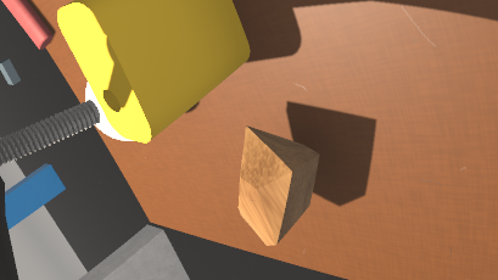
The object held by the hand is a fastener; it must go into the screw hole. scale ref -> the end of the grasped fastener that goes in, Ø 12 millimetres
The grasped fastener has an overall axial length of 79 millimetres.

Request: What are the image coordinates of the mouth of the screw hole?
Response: [111, 100]
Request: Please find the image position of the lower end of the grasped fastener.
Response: [94, 111]
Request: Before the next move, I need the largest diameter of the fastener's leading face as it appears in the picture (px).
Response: 25
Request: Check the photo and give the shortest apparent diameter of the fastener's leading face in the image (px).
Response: 9
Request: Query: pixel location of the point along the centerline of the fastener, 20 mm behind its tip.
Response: [55, 128]
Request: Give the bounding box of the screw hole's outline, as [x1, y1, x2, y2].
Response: [102, 89, 120, 112]
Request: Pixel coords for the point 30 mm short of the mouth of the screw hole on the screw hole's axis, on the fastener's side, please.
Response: [61, 136]
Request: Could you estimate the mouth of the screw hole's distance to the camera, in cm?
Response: 19.4 cm
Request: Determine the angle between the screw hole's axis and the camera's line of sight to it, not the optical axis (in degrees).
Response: 64
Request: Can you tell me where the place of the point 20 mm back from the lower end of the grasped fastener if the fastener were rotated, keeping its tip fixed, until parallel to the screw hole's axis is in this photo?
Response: [59, 135]
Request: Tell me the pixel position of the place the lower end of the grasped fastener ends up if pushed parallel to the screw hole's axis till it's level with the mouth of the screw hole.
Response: [111, 99]
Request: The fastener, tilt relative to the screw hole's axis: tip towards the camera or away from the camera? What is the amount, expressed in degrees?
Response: 2° towards
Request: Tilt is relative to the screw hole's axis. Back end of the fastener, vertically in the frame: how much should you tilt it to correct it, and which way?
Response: 11°, down
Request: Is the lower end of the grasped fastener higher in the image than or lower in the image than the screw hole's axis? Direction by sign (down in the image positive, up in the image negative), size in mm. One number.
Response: -0.5
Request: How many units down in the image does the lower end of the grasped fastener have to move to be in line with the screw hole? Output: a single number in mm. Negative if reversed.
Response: +0.5
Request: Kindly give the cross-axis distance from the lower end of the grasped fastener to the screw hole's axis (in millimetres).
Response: 1.5
